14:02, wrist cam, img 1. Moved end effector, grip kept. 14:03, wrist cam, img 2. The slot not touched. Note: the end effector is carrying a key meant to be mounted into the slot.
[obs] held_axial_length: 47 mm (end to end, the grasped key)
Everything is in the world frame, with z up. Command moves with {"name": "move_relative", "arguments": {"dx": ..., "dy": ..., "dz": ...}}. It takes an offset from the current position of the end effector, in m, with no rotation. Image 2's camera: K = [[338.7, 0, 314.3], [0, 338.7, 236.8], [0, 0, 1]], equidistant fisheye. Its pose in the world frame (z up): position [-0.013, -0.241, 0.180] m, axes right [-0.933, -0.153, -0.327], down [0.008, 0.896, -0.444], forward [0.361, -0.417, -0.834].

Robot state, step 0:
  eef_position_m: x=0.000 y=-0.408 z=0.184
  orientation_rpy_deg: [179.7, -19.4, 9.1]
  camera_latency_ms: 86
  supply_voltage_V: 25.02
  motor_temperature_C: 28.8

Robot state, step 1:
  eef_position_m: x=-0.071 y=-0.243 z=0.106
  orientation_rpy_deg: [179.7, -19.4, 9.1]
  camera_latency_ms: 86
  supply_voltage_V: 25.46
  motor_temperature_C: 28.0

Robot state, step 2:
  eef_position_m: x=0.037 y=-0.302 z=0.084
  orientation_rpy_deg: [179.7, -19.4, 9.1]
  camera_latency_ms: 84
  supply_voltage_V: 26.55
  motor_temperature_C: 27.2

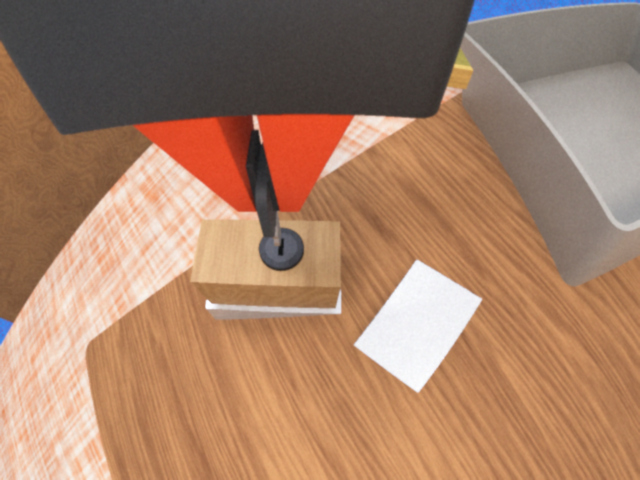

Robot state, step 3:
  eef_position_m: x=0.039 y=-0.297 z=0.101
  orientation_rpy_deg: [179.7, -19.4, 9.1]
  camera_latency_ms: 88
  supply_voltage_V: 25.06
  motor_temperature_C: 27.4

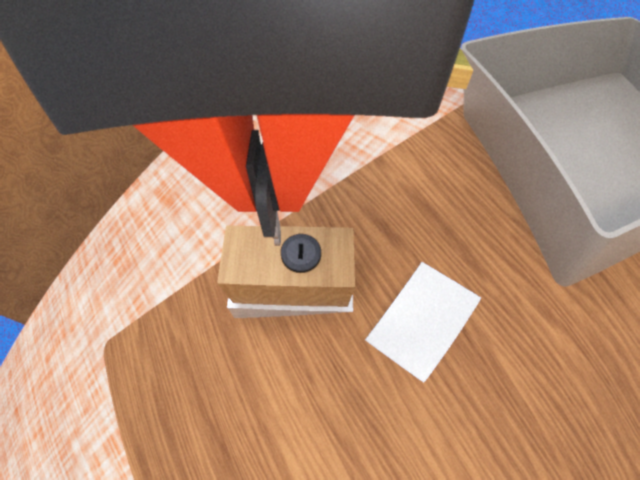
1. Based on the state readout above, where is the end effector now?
x=0.039 y=-0.297 z=0.101
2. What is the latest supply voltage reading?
25.06 V
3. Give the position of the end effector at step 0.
x=0.000 y=-0.408 z=0.184
